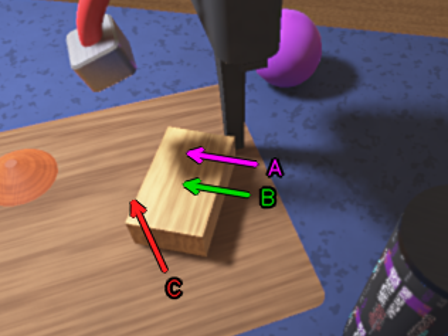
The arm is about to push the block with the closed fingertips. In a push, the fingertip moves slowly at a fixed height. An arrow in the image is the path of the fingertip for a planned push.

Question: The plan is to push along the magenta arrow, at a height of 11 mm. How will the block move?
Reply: It slides, and turns counterclockwise by about 35° (seen from above).
